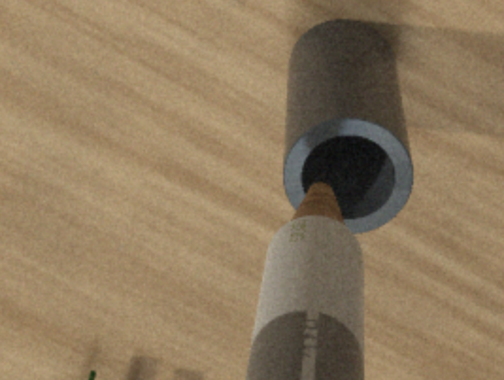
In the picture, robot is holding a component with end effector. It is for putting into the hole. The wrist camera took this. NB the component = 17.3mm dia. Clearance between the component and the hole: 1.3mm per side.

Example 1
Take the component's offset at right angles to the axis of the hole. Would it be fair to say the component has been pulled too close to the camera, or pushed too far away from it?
pulled
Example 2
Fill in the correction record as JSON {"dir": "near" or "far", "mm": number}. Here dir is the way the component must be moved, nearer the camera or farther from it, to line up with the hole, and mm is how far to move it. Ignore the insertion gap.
{"dir": "far", "mm": 1.4}
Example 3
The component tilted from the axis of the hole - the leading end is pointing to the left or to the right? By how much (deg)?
2 degrees right
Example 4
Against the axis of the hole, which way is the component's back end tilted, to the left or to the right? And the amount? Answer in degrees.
2 degrees left
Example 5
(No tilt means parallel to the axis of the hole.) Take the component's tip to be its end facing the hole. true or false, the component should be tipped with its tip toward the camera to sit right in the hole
true
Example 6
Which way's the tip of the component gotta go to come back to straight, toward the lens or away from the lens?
Toward
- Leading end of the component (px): [322, 176]
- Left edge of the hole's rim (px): [301, 179]
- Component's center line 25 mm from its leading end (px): [317, 229]
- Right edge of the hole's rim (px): [395, 176]
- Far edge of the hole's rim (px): [349, 219]
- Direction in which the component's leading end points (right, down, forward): [0.06, -0.20, 0.98]
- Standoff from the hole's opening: 1.6 mm
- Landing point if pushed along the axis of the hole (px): [322, 172]
